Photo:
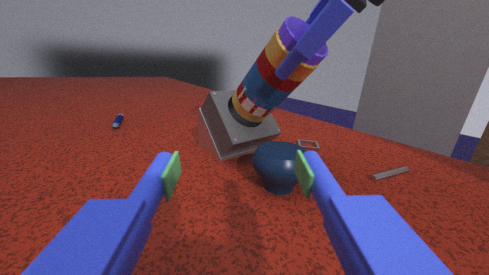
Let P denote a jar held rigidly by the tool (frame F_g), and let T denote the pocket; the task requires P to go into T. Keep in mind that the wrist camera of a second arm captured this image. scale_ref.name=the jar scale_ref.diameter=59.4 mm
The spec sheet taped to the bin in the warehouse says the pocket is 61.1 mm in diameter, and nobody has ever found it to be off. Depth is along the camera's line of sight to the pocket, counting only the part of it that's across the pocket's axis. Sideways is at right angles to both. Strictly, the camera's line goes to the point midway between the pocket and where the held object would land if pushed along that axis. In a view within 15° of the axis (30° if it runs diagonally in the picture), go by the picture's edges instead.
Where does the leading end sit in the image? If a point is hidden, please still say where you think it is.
(249, 105)
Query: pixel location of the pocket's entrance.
(246, 110)
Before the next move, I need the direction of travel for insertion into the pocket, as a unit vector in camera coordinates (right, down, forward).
[-0.46, 0.46, 0.76]
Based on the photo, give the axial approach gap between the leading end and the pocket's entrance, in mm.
11.2
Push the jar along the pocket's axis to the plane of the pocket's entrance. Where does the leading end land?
(246, 110)
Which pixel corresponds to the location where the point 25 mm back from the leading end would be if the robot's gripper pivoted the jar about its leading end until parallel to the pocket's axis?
(258, 95)
